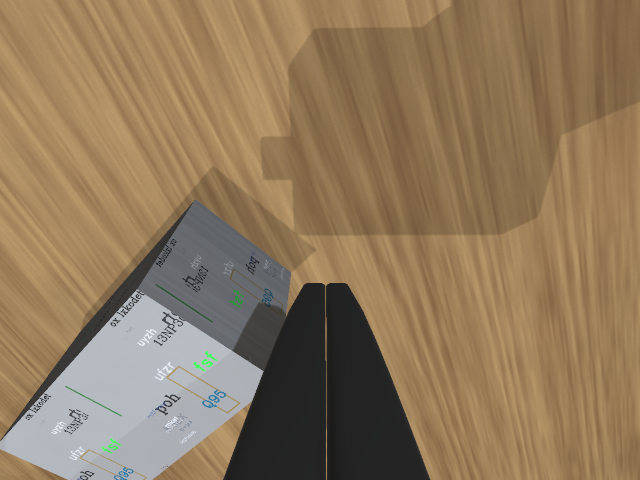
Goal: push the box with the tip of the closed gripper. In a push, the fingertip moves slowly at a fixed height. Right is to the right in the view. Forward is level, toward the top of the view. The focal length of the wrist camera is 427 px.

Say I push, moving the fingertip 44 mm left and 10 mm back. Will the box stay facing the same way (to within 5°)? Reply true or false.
false
